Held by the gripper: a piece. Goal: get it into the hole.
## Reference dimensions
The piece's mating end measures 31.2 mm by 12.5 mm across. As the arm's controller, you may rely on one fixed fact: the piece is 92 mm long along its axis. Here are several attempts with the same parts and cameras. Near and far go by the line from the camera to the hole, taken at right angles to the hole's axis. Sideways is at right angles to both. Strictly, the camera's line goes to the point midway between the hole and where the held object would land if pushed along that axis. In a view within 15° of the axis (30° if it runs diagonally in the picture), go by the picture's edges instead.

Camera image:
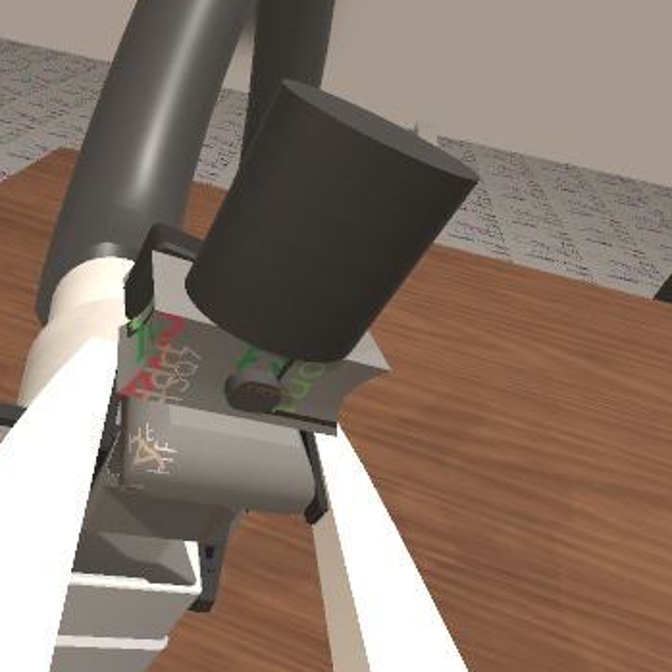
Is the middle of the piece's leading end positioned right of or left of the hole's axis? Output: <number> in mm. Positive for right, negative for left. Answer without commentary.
-1.9
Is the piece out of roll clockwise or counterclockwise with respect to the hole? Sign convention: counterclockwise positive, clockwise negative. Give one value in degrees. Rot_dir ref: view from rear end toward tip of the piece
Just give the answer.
1
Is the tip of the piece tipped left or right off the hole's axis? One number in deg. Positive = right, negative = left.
0
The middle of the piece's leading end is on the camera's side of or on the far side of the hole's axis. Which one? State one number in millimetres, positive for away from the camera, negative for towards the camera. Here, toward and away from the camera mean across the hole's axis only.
-1.6
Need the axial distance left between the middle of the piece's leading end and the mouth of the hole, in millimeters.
18.2

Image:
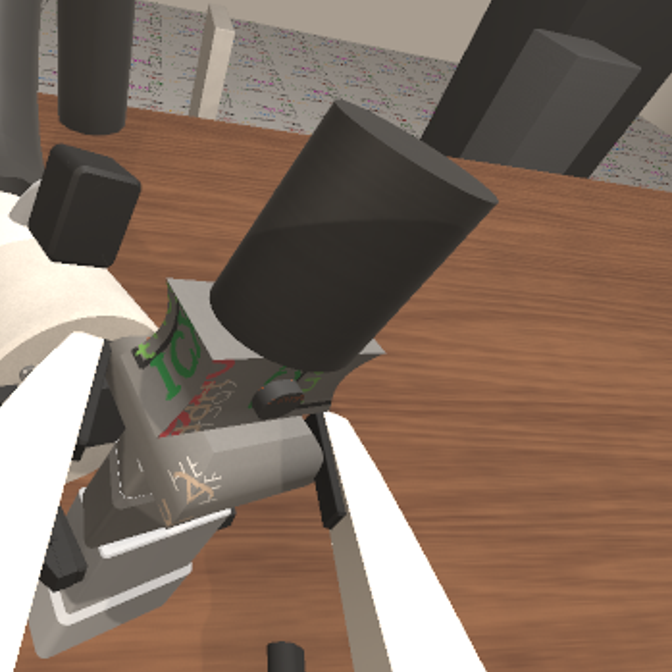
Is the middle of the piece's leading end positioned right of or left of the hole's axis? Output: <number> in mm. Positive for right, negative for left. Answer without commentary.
-3.0
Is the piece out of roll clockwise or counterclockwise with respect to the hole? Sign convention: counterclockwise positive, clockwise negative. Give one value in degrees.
-1
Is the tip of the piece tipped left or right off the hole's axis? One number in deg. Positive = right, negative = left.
-3
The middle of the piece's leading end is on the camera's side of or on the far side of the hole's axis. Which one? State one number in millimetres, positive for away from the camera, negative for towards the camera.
-4.8
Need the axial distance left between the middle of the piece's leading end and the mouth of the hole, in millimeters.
1.1

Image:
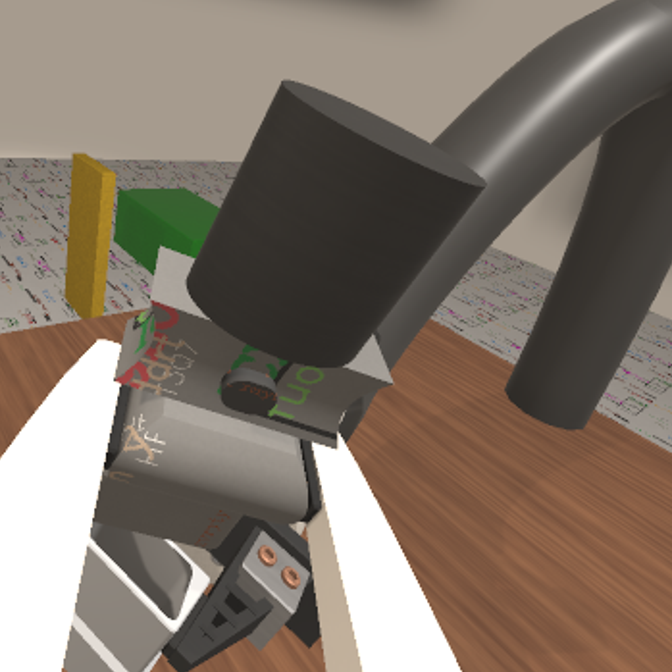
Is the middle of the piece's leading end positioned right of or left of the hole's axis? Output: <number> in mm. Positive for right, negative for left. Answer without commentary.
-2.2
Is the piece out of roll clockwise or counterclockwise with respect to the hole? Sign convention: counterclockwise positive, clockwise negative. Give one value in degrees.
33
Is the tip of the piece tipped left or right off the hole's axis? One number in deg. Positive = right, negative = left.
0
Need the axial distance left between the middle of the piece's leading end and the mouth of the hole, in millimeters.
14.5

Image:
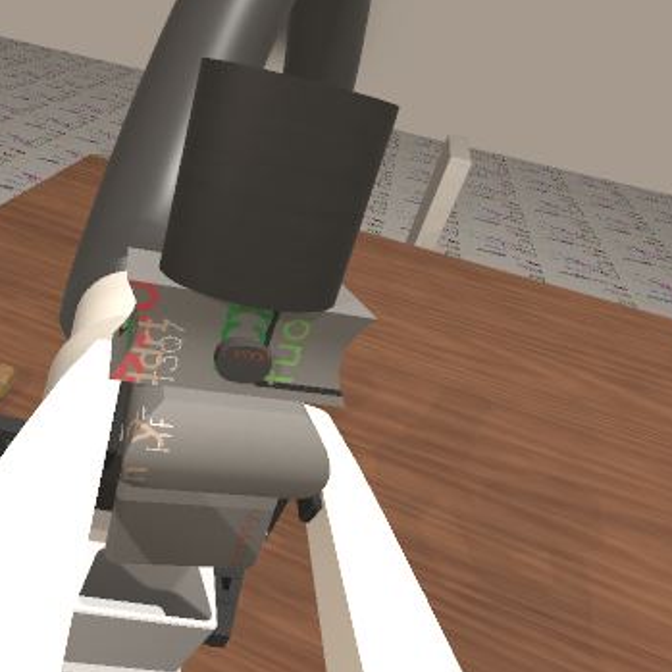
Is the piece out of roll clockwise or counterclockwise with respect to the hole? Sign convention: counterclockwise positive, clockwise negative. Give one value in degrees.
0
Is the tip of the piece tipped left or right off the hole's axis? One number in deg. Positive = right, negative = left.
15
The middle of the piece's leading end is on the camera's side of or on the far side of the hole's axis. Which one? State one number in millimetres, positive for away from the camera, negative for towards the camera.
-2.5
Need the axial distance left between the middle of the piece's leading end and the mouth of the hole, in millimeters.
22.5

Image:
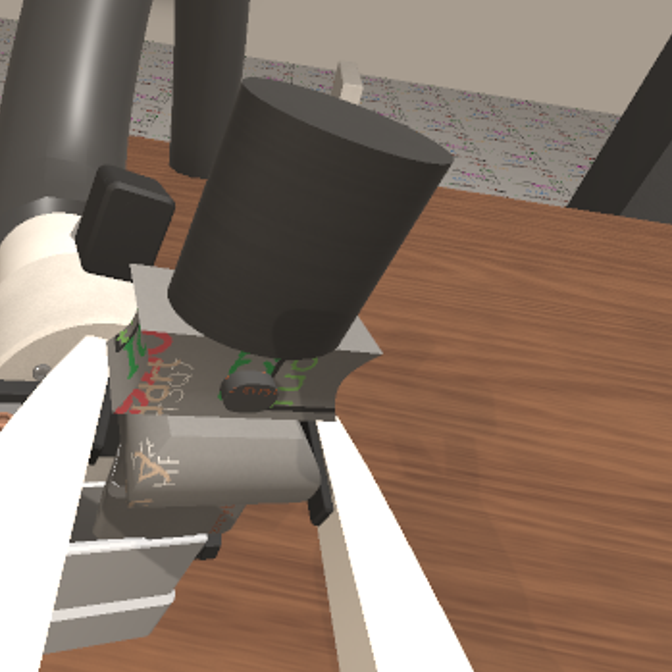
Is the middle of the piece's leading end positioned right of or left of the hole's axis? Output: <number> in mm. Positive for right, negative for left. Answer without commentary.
5.7
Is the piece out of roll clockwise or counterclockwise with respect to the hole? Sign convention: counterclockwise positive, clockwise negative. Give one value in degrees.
-3
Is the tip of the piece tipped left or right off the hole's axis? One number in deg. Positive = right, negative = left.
2
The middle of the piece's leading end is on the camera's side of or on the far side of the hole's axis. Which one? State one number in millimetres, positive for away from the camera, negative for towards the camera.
2.5
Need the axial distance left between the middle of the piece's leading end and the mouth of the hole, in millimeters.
2.4

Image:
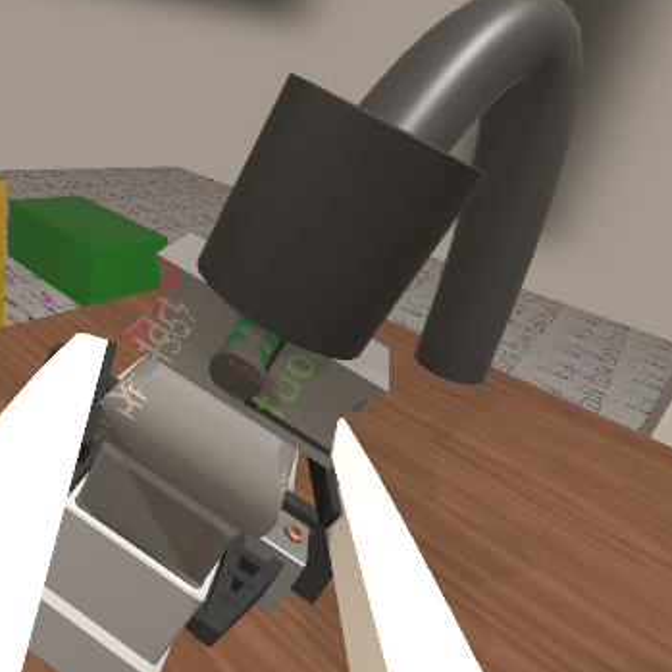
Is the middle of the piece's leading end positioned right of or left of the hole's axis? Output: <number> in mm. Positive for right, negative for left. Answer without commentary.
-0.1
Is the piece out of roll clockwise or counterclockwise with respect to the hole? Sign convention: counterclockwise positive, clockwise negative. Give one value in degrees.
0
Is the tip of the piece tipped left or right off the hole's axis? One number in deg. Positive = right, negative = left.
0
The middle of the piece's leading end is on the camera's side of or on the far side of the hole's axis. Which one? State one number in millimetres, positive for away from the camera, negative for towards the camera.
0.0
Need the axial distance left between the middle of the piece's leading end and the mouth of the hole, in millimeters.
0.8

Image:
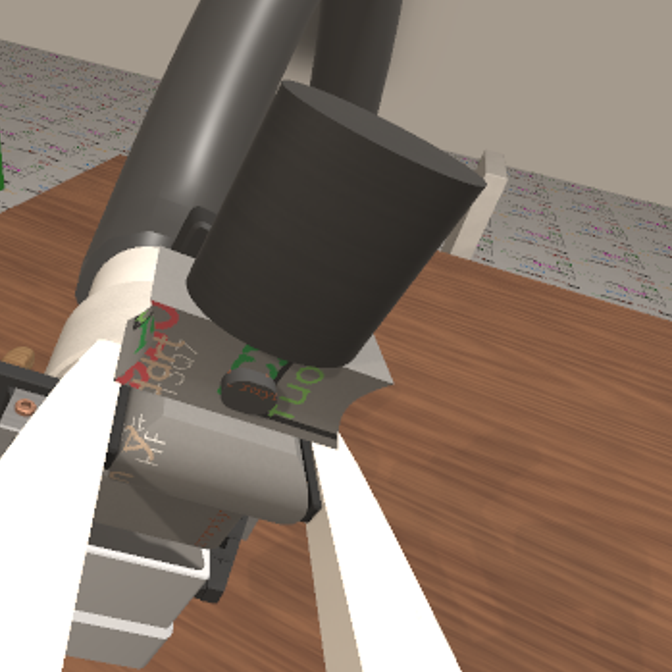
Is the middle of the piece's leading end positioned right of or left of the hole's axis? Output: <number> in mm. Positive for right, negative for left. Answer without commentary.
0.0
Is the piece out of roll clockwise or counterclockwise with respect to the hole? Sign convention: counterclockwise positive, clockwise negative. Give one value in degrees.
0
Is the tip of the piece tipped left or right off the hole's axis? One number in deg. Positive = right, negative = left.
0
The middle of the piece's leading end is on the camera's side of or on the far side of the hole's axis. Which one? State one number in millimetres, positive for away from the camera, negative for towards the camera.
0.0
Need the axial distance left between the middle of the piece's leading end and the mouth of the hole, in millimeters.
7.4

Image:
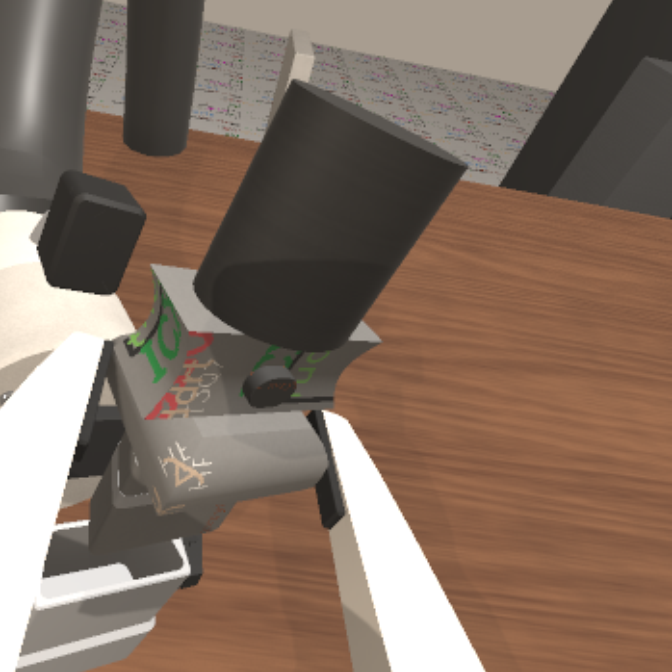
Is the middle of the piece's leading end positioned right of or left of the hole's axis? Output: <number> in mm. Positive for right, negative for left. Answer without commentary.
2.6
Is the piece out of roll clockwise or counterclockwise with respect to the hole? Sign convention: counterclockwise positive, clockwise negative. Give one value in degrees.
2
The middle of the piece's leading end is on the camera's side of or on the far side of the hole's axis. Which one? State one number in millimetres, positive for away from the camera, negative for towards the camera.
6.0
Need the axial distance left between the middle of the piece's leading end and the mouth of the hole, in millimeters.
8.6
